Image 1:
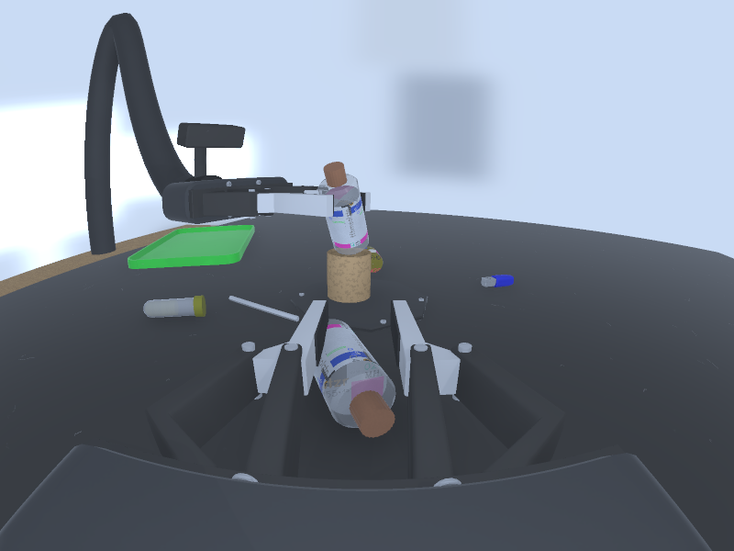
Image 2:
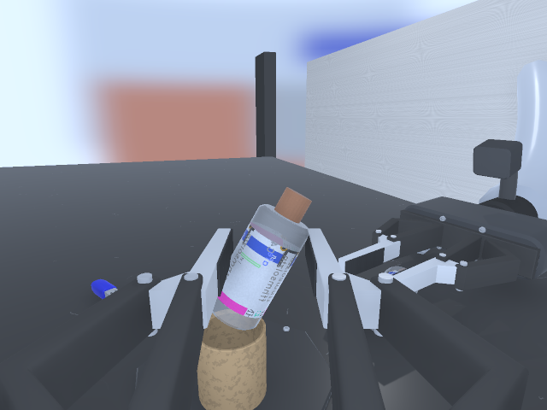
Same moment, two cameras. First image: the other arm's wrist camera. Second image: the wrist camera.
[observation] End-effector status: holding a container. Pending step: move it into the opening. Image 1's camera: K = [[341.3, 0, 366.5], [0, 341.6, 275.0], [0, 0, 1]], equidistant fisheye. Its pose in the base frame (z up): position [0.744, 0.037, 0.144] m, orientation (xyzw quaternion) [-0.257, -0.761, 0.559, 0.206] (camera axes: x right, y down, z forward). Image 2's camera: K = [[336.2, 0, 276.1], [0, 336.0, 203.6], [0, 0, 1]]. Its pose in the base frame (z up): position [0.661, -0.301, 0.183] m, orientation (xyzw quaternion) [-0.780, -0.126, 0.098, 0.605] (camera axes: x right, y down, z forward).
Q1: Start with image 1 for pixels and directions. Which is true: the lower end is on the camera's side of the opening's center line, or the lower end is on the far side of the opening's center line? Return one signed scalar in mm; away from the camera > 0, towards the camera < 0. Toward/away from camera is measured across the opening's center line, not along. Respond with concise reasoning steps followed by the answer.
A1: Image 1: lower end at (351, 244), opening at (349, 251)
Image 2: lower end at (231, 314), opening at (230, 327)
Let g be the gap along the axis, d the offset away from image 1's camera, and s the offset to the right in image 1
s ≈ 1.8 mm
In image 1 it looks 5.5 mm out along the axis: 0.97 g + 0.22 d = 5.5
In image 2 it looks 0.4 mm across the axis (right is positive): -0.89 d - 0.45 s = 0.4
Solving: g = 6.0 mm, d = -1.4 mm
=> -1.4
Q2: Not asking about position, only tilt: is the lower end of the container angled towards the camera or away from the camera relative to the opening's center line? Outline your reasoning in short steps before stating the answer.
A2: If it were straight, the container would be seen about 78° from end-on
It's seen about 51° from end-on
Its back end leans 78 - 51 = 27° towards the camera, so its lower end points away from the camera
=> away
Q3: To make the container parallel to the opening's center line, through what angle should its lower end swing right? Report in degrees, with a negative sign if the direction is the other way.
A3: -11
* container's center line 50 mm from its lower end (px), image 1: (338, 188)
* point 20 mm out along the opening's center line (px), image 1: (349, 226)
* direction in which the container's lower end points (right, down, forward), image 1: [0.15, 0.70, 0.70]
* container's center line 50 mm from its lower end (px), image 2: (281, 225)
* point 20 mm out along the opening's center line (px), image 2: (229, 290)
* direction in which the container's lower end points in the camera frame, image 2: [-0.49, 0.87, 0.10]
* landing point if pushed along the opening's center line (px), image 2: (231, 324)
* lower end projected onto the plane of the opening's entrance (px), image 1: (351, 252)
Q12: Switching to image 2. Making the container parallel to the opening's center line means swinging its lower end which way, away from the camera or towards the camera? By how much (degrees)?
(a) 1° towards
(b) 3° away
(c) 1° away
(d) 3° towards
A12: b
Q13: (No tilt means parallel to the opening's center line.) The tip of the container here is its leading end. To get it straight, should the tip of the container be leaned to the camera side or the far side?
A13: Lean it 3° to the far side.
